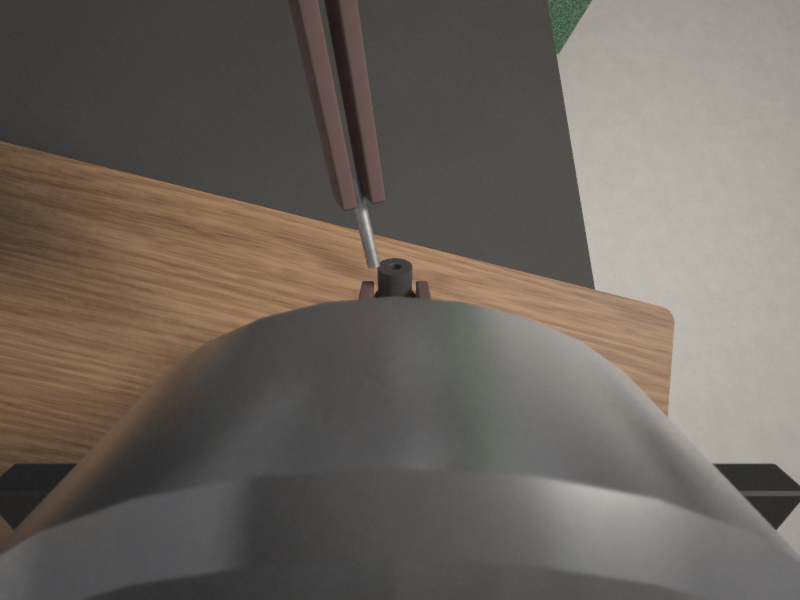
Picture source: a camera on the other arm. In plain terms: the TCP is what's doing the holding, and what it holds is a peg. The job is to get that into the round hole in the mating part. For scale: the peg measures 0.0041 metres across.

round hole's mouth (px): (394, 266)
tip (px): (374, 266)
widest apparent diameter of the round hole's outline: 12 px
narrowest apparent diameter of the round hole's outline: 6 px
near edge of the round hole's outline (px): (395, 269)
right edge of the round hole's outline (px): (401, 266)
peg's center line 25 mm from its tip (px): (355, 188)
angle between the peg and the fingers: 14.5 degrees
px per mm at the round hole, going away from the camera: 1.3
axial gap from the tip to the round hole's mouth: 5.5 mm
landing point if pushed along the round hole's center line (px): (374, 280)
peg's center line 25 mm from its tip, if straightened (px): (371, 190)
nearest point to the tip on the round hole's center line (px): (394, 252)
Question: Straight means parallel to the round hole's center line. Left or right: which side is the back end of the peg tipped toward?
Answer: Left
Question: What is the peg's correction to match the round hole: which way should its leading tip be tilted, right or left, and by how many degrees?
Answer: Left, 11.1 degrees
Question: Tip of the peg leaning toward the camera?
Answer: Yes
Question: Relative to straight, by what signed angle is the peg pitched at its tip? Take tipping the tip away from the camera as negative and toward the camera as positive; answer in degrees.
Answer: +13.4°
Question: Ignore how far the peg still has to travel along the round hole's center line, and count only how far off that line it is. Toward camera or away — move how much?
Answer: 9.7 mm away from the camera.
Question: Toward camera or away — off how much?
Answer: 9.7 mm toward the camera.
